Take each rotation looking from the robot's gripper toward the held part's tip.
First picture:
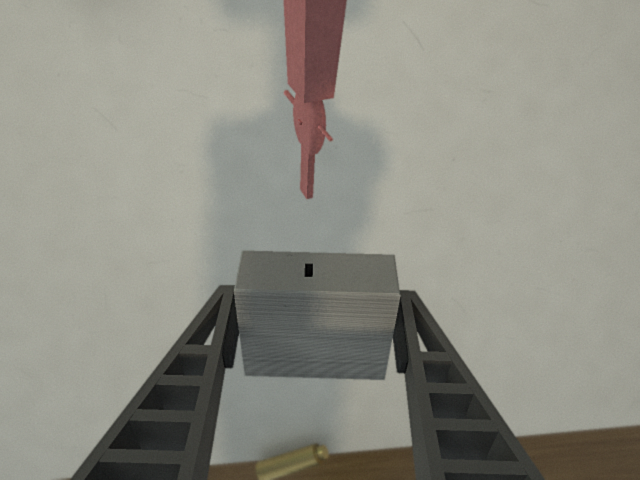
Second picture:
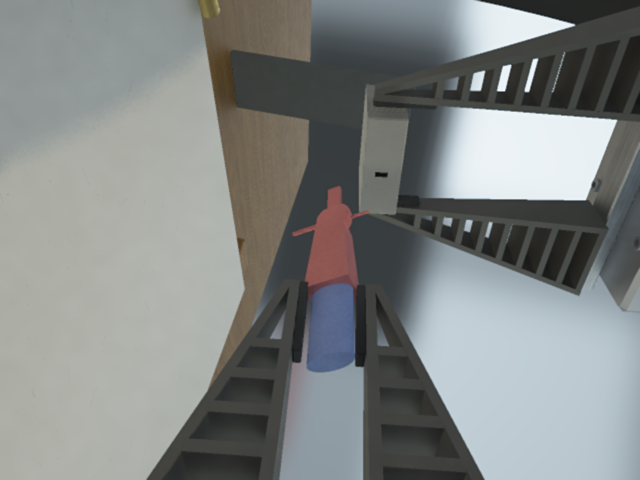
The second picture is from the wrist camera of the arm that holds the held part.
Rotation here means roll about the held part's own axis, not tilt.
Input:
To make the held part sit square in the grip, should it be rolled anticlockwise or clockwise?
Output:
clockwise
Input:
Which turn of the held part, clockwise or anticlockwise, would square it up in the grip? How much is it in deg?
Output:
clockwise, 25°
